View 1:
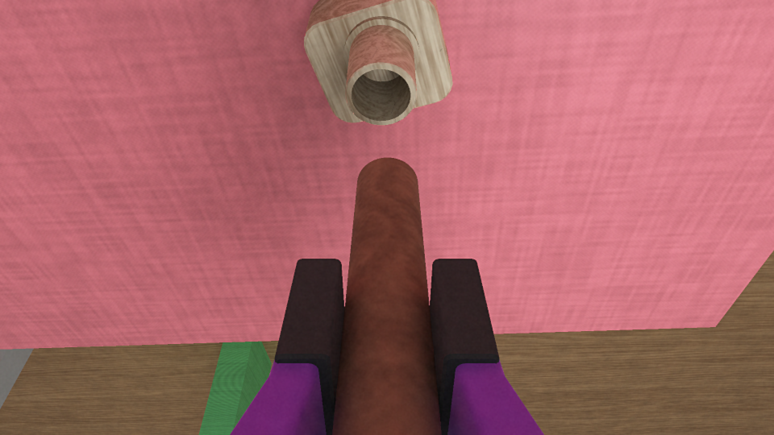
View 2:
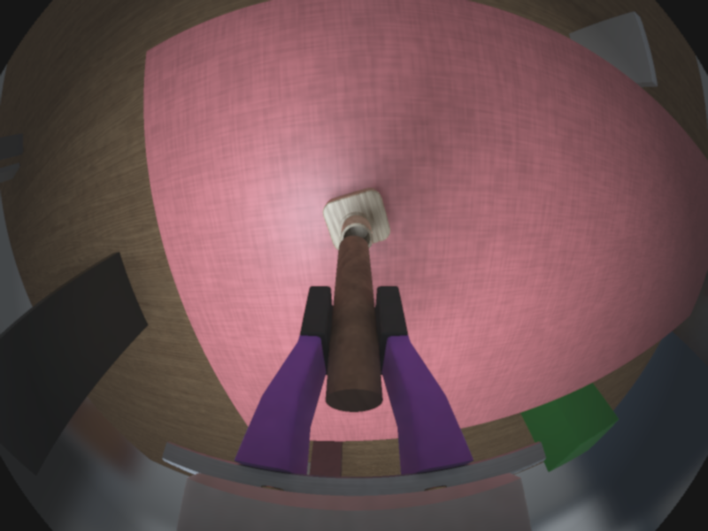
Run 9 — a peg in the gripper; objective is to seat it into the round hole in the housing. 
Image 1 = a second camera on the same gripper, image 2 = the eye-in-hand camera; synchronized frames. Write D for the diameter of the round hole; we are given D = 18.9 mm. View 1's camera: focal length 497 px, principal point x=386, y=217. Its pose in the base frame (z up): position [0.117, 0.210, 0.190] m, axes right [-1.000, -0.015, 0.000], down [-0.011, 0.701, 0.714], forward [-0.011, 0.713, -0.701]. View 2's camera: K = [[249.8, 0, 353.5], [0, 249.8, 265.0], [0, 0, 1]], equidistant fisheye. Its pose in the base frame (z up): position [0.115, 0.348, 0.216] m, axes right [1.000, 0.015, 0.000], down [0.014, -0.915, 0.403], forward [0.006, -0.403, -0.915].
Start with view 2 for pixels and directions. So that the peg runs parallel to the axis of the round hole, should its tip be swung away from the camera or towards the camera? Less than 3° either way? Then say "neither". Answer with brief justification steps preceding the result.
Tip at x=353, y=249
50 mm back along its center line: x=353, y=314
If it were straight, that would be at x=353, y=295
The difference has a component of 19.6 px away from the camera
At about 2.22 px/mm, that's 19.6 / 2.22 = 8.8 mm
Its rear end leans asin(8.8 / 50) = 10° that way, so its tip points towards the camera
Answer: away
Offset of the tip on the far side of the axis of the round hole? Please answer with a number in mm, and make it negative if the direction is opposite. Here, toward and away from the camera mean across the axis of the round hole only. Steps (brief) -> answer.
View 2: tip at x=353, y=249, round hole at x=356, y=239
View 1: tip at x=387, y=184, round hole at x=381, y=96
Let g be the gap along the axis, d the offset away from view 2's camera, and s the offset to the right in view 2
s ≈ -1.9 mm
In view 2 it looks 5.5 mm out along the axis: 0.3 g + 0.95 d + 0.02 s = 5.5
In view 1 it looks 23.6 mm out along the axis: 0.53 g - 0.85 d + 0.03 s = 23.6
Solving: g = 35.8 mm, d = -5.5 mm
Answer: -5.5
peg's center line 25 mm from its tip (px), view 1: x=387, y=240
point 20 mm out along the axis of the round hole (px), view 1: x=380, y=133
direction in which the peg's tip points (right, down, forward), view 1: [0.00, -0.58, 0.82]
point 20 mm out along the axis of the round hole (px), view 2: x=357, y=248
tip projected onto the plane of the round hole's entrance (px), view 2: x=353, y=231
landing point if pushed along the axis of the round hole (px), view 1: x=387, y=111
